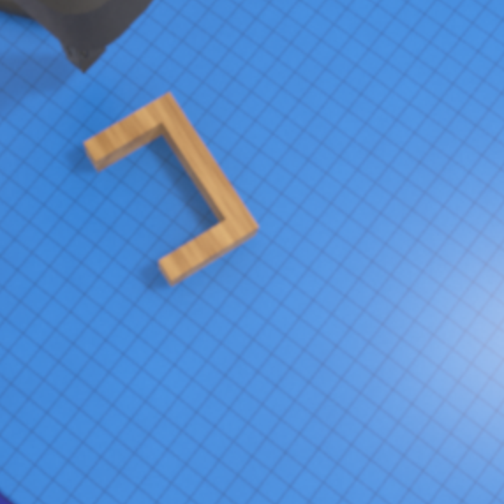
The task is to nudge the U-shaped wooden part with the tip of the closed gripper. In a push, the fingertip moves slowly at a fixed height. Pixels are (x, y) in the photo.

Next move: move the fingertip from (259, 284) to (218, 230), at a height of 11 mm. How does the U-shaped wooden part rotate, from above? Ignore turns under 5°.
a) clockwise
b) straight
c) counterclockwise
b
